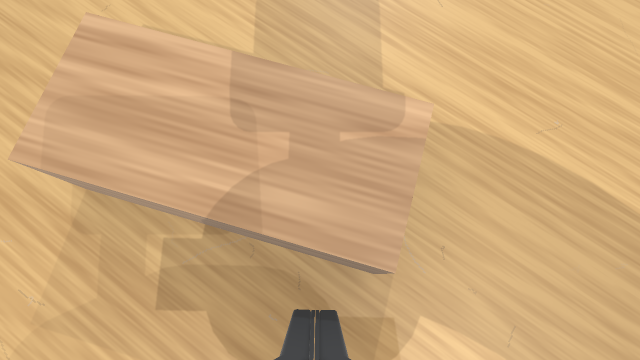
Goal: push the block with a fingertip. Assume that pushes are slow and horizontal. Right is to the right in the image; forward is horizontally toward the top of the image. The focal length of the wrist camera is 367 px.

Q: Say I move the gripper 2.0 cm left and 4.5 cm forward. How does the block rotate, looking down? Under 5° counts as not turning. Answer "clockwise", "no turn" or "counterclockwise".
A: counterclockwise
